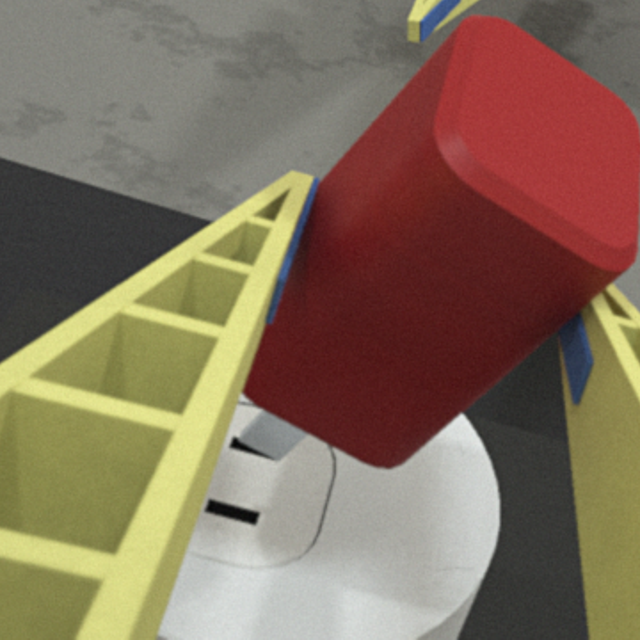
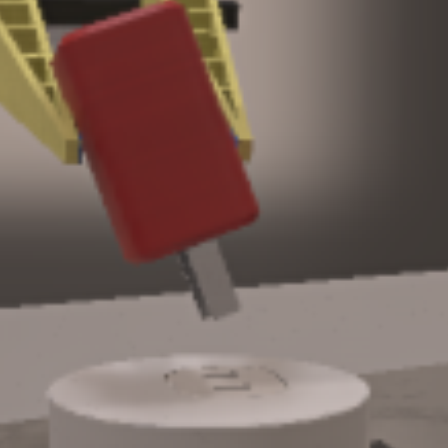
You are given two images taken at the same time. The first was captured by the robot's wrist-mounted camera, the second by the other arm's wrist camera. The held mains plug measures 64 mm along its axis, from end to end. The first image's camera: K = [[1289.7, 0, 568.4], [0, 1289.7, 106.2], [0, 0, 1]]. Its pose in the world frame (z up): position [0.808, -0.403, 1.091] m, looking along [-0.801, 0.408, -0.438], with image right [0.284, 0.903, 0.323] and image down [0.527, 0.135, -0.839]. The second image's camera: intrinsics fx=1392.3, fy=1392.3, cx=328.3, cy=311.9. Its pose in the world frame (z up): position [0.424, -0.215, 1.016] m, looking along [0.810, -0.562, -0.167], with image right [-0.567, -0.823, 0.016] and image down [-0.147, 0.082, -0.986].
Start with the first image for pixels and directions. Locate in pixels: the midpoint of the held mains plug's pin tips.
(271, 411)
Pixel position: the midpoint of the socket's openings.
(244, 479)
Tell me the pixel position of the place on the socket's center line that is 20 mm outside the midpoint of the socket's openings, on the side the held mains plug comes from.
(275, 374)
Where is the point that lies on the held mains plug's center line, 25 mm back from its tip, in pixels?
(369, 313)
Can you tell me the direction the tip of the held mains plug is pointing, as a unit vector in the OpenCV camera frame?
[-0.61, 0.61, 0.50]
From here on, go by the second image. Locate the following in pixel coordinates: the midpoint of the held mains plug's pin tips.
(221, 315)
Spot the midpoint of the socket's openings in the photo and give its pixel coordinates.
(226, 380)
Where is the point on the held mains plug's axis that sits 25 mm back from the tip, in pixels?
(179, 204)
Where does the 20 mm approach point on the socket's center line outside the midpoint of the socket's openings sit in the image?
(226, 288)
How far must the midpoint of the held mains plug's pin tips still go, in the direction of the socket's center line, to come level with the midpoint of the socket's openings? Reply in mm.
14.2 mm
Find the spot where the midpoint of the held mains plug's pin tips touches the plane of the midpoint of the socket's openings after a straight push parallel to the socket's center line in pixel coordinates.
(221, 380)
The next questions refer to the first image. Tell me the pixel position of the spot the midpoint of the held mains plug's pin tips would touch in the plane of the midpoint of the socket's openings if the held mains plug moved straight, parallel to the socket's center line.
(249, 484)
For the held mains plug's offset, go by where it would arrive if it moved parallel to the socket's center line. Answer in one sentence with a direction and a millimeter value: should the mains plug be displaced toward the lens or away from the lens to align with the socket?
It should be displaced 0.7 mm away from the lens.
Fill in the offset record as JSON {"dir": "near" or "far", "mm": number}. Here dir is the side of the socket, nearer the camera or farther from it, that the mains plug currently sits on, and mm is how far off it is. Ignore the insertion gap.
{"dir": "near", "mm": 0.7}
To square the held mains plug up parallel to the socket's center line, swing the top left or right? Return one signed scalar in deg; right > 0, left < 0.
-19.2
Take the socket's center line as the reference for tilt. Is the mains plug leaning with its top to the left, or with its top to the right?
Top to the right
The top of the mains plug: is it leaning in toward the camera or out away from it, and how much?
In toward the camera, 9.7 degrees
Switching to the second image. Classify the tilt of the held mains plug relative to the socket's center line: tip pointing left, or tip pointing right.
right
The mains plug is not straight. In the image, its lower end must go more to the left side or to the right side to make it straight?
left
